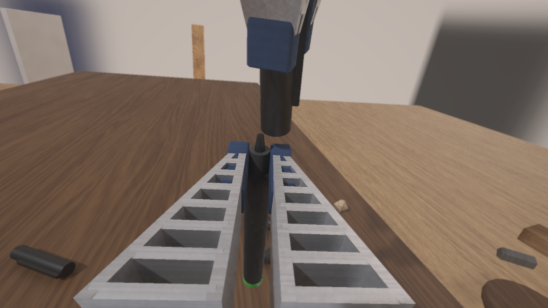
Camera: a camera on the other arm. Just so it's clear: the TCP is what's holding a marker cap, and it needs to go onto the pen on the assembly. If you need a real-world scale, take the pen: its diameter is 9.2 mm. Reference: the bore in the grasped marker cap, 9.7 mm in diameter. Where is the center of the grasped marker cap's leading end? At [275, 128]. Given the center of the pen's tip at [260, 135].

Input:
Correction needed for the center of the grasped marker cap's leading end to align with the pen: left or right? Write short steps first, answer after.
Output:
Leading end at [275, 128], pen at [260, 135]
Gap along the axis ≈ 1.2 mm
Pushed straight on, it lands at [275, 130]
Its miss has a component of 14.5 px right
Scale that way ≈ 2.47 px/mm
Offset = 14.5 / 2.47 = 5.9 mm
So: Left
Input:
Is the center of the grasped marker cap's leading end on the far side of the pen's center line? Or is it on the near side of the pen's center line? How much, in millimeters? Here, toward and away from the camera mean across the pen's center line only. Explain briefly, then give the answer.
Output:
Leading end at [275, 128], pen at [260, 135]
Gap along the axis ≈ 1.2 mm
Pushed straight on, it lands at [275, 130]
Its miss has a component of 5.6 px to the far side
Scale that way ≈ 1.3 px/mm
Offset = 5.6 / 1.3 = 4.3 mm
So: 4.3 mm to the far side
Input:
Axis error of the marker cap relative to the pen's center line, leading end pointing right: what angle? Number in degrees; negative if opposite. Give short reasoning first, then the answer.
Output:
Leading end at [275, 128]
20 mm back along its center line: [277, 82]
If it were straight, that would be at [280, 80]
The difference has a component of 3.1 px left
At about 2.8 px/mm, that's 3.1 / 2.8 = 1.1 mm
Its back end leans asin(1.1 / 20) = 3° that way, so its leading end points right
So: 3
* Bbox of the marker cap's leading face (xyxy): [260, 119, 290, 137]
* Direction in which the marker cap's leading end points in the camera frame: [-0.02, 0.75, 0.66]
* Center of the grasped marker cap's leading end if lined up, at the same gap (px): [260, 132]
